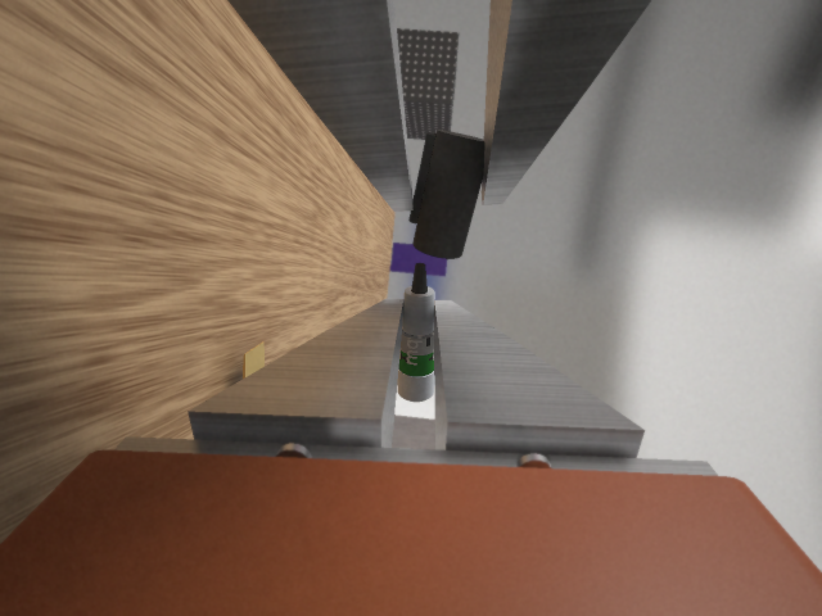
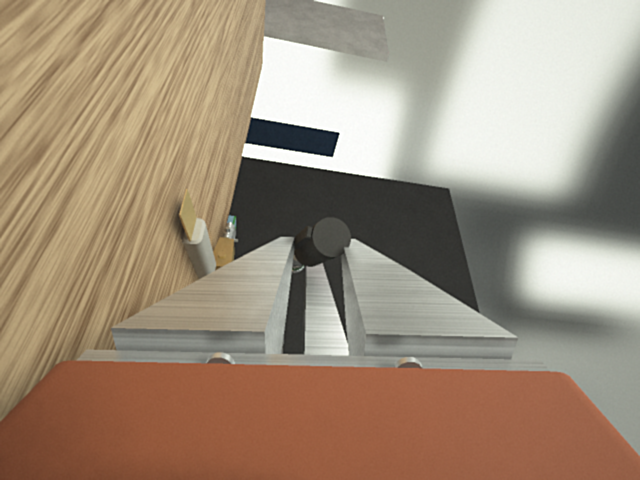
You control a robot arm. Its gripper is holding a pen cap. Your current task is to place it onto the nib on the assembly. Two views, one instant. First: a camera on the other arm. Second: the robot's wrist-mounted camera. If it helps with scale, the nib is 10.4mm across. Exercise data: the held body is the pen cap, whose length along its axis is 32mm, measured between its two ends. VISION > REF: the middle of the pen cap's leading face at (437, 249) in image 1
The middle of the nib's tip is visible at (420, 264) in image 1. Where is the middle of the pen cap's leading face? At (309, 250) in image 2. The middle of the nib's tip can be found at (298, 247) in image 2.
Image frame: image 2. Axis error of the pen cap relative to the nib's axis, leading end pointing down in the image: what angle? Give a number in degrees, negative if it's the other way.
-1
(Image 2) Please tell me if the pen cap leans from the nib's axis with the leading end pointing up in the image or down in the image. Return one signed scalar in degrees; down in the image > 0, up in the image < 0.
-1
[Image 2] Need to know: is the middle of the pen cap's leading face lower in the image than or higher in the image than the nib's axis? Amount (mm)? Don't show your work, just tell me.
Lower, 2.3 mm
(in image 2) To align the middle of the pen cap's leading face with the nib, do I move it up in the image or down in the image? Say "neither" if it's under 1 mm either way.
Up
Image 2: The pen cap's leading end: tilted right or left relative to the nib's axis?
Left
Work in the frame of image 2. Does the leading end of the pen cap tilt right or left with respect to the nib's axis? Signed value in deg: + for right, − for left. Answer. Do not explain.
-10
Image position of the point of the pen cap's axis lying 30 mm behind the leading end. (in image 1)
(462, 143)
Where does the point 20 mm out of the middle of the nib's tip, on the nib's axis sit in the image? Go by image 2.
(301, 238)
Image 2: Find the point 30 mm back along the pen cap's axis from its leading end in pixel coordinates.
(330, 237)
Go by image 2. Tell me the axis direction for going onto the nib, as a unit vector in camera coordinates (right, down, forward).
[-0.12, 0.20, 0.97]
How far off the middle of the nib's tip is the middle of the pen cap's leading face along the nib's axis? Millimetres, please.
5.4 mm
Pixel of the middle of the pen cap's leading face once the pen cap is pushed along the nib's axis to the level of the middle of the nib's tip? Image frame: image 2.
(308, 252)
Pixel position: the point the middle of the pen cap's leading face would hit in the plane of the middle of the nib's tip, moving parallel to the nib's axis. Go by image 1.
(436, 267)
